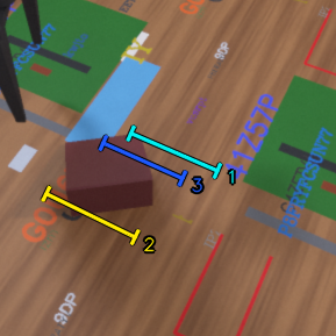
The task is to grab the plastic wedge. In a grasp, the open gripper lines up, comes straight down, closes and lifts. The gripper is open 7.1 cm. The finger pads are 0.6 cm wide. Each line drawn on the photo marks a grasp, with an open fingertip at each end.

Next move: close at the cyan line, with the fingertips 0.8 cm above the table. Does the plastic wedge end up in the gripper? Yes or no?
No
